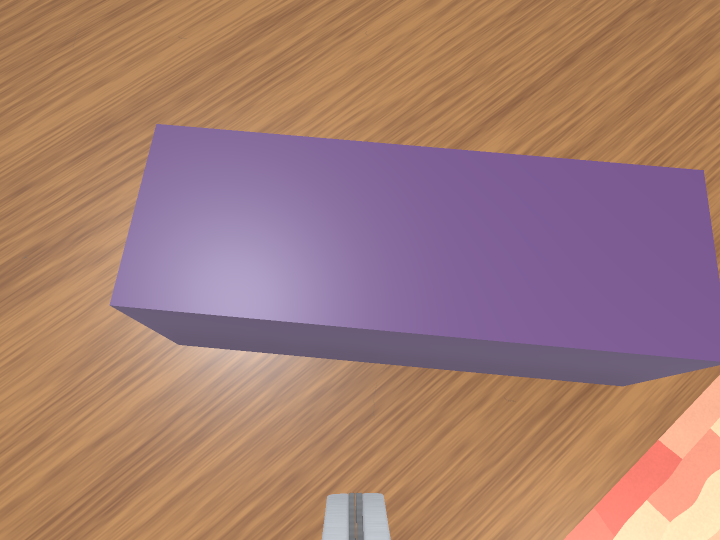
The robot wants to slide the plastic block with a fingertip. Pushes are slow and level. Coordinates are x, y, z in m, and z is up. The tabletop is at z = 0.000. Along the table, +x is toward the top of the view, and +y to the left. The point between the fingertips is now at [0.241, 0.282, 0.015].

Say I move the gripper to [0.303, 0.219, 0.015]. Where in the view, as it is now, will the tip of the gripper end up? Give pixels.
[552, 288]

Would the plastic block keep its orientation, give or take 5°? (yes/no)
no

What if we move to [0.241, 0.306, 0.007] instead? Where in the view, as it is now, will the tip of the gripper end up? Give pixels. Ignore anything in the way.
[275, 497]

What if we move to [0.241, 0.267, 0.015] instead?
[407, 499]
